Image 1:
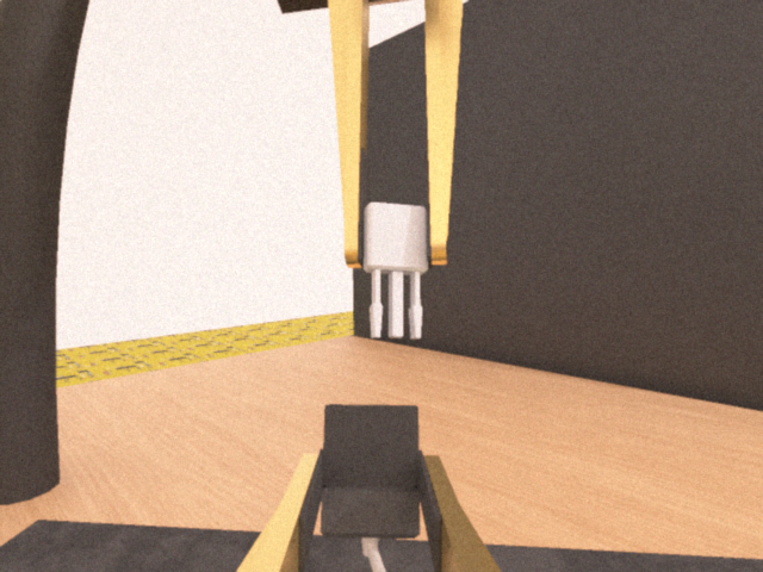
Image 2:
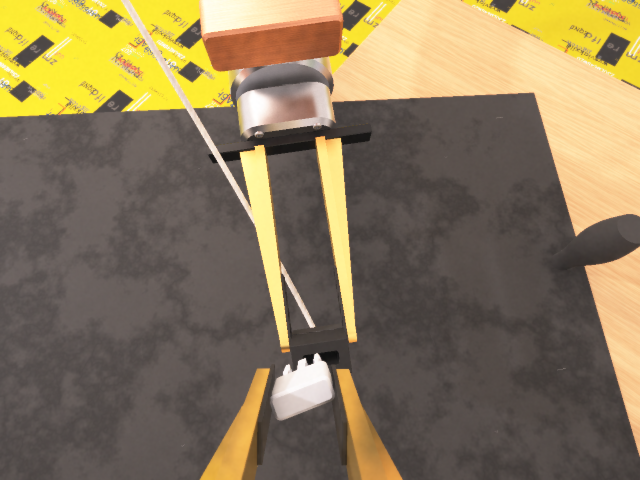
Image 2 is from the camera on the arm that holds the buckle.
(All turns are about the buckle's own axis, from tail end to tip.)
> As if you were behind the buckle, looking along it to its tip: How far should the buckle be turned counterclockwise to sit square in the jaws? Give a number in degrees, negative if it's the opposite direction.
-22

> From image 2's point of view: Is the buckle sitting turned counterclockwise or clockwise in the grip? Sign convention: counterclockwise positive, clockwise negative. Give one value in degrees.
+22

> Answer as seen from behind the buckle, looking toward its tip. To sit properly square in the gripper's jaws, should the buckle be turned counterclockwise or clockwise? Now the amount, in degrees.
clockwise, 22 deg

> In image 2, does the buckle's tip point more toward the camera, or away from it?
away
